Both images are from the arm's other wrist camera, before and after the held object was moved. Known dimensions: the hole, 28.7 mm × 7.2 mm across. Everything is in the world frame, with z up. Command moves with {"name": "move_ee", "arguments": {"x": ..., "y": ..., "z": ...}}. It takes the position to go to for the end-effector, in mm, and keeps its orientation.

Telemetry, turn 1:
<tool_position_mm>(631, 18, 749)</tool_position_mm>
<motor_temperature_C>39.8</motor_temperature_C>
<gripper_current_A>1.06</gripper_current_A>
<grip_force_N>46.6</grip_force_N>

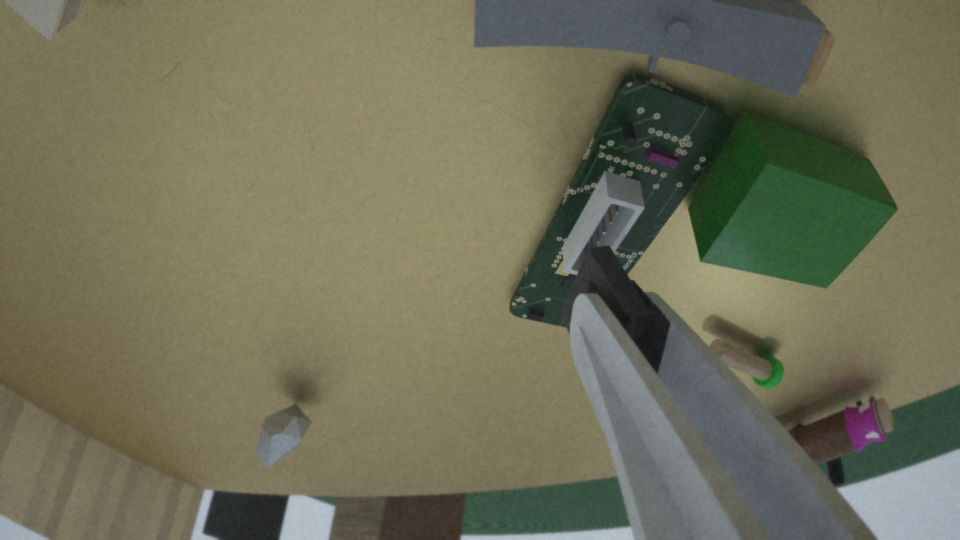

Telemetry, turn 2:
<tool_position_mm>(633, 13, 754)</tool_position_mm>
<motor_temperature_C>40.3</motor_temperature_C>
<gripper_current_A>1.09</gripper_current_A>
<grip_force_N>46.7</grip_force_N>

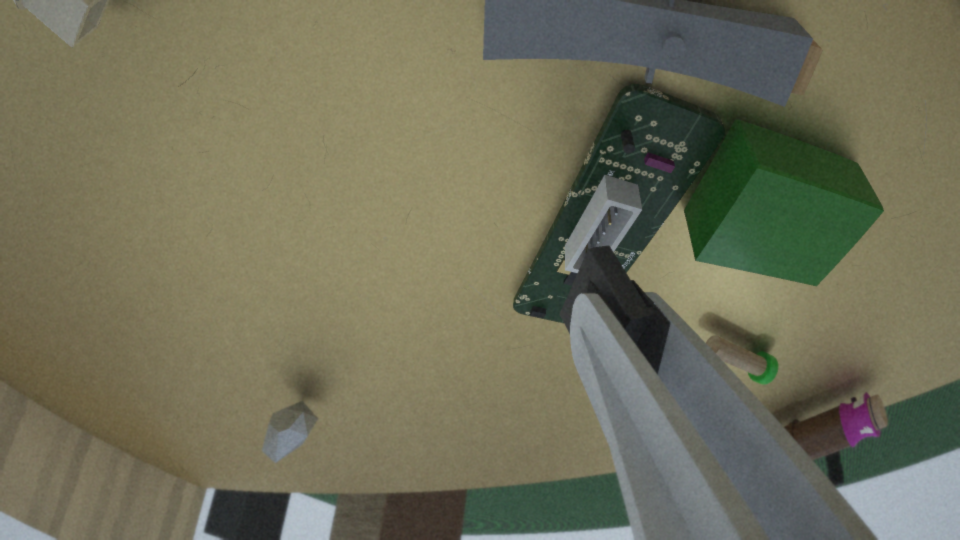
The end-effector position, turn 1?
(631, 18, 749)
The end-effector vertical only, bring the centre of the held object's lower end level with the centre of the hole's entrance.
{"name": "move_ee", "arguments": {"x": 633, "y": 13, "z": 739}}
